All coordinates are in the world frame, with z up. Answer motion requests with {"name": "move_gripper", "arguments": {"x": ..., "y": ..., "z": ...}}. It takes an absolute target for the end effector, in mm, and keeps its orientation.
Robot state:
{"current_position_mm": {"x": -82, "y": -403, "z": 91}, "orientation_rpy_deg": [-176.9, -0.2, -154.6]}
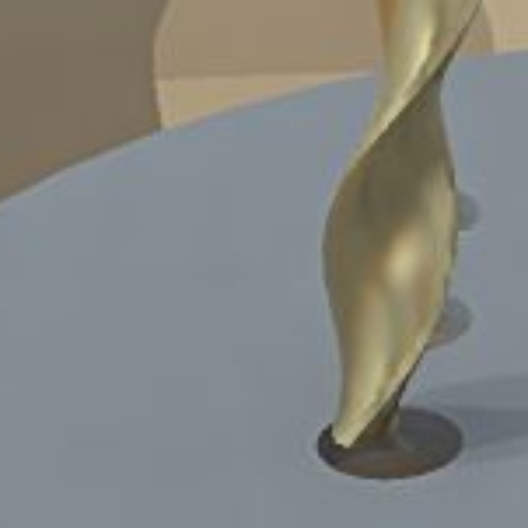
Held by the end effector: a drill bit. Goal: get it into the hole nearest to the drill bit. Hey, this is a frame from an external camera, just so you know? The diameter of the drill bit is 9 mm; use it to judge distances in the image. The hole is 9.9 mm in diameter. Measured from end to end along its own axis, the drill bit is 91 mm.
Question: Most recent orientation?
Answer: [-176.9, -0.2, -154.6]
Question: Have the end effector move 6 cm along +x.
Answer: {"name": "move_gripper", "arguments": {"x": -22, "y": -403, "z": 91}}
